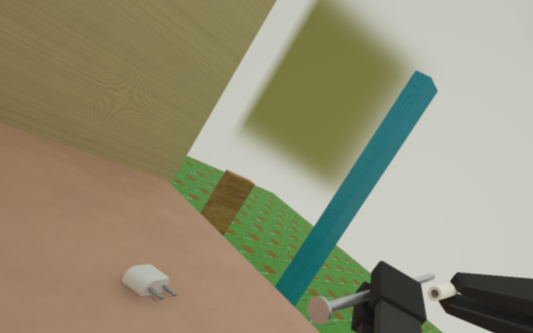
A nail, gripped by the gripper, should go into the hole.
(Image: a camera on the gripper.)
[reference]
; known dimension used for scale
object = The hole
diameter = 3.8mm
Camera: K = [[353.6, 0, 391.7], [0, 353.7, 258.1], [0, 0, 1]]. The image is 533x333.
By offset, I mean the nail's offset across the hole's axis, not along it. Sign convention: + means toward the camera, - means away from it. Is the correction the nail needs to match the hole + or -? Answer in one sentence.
The correction is -.

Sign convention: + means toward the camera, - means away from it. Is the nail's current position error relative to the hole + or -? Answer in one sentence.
The error is +.

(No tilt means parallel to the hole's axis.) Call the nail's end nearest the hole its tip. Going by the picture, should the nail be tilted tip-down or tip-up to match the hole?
tip-down

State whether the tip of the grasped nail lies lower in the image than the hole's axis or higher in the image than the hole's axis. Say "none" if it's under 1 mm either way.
Higher

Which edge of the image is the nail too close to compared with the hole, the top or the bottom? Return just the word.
top

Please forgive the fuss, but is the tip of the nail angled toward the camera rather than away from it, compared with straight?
Yes

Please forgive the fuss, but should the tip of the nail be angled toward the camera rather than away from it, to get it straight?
No
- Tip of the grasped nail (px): [435, 275]
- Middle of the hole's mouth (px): [434, 293]
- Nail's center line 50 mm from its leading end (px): [373, 294]
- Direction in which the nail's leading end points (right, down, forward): [0.50, -0.07, 0.87]
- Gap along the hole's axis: 0.2 mm
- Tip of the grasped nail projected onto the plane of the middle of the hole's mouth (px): [435, 275]
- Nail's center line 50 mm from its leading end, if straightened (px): [384, 281]
